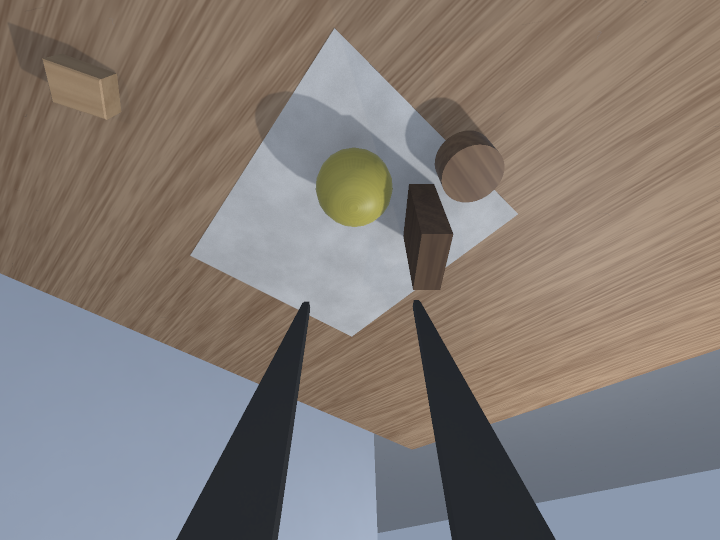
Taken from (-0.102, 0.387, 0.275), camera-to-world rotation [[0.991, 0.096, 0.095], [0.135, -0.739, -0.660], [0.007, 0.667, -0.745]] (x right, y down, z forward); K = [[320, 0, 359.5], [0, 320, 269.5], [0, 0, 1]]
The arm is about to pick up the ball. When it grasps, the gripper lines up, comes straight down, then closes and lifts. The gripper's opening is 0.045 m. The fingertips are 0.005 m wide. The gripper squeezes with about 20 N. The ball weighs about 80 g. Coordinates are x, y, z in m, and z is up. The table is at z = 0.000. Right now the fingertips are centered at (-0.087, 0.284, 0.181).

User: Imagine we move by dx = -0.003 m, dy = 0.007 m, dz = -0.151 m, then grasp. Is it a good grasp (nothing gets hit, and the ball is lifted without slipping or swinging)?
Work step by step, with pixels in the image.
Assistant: Open fingertips: (328, 151) and (386, 150)
Their height above the table: 0.030 m
Way in: clear.
The fingers overlap it by 0.015 m from their tips.
They only catch its edge, so the first finger pushes it aside.
Answer: No.
